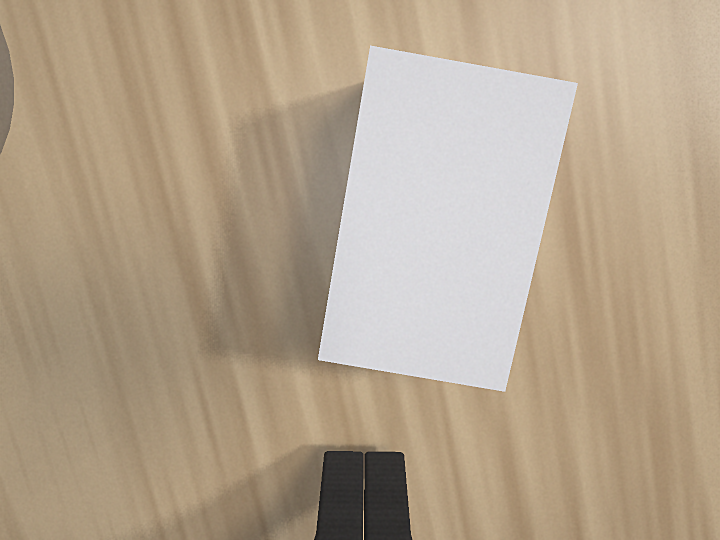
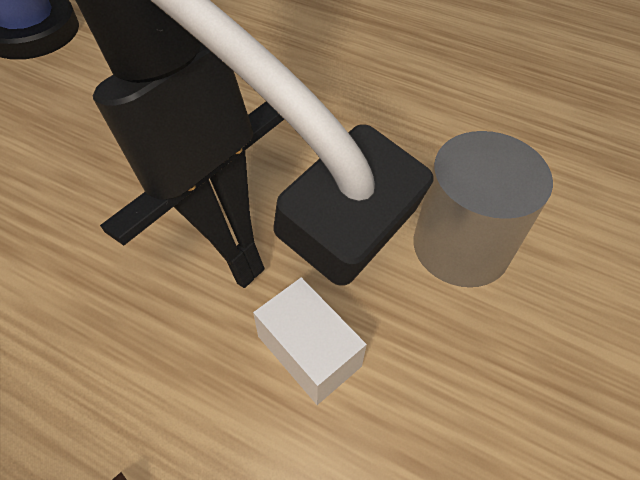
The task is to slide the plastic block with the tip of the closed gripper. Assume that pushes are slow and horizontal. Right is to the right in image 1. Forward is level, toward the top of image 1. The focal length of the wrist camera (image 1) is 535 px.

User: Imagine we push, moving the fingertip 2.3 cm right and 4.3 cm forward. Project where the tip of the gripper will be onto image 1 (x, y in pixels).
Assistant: (459, 298)

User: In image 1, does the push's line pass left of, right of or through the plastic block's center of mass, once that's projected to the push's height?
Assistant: Right of it

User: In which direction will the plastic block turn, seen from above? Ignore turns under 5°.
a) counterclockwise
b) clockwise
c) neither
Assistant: a

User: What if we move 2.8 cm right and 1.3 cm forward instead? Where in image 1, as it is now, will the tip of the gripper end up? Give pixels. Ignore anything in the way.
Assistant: (474, 414)

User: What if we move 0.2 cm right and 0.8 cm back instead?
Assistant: (372, 490)
